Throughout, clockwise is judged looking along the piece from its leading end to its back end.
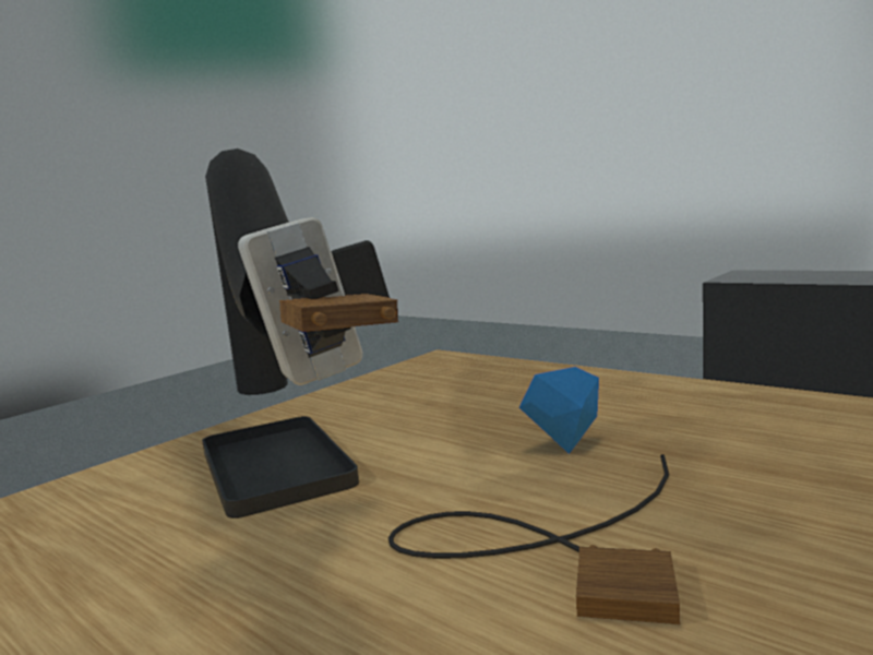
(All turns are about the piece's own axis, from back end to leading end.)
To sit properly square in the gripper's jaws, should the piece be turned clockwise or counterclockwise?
Counterclockwise

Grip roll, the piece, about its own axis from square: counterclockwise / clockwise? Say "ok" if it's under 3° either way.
Clockwise
